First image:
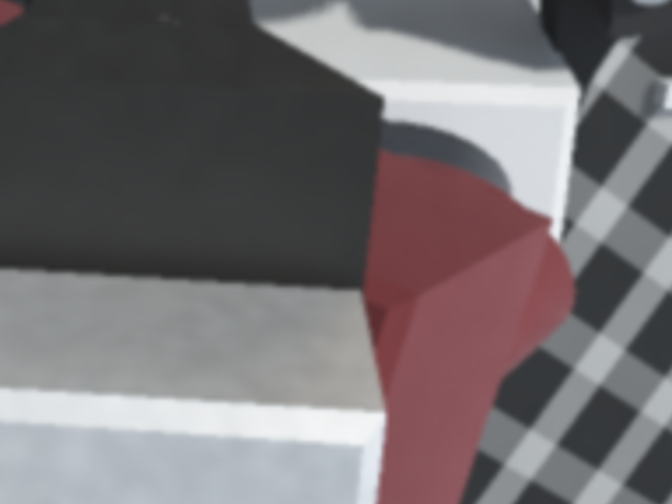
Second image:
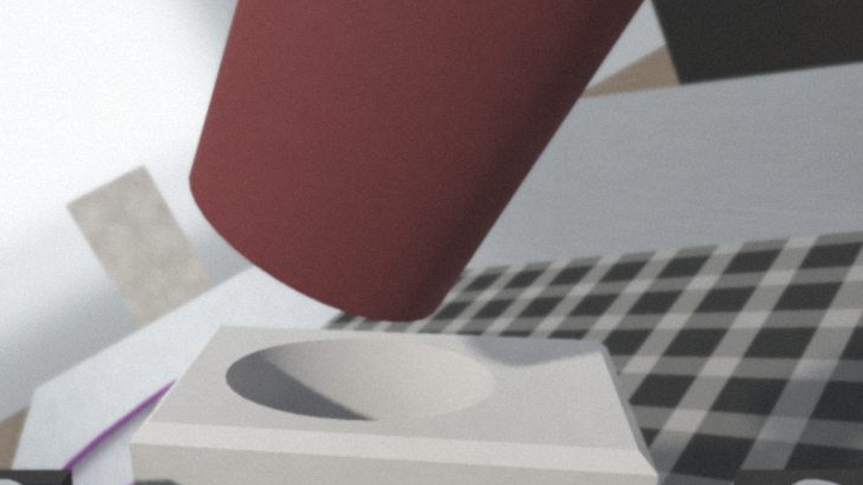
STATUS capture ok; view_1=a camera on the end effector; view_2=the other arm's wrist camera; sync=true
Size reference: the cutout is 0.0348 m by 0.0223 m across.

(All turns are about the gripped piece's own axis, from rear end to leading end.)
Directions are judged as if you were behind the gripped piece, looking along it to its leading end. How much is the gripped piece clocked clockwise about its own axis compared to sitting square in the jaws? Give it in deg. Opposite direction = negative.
6
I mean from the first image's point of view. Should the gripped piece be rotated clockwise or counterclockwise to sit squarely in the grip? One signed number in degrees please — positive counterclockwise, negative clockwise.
6
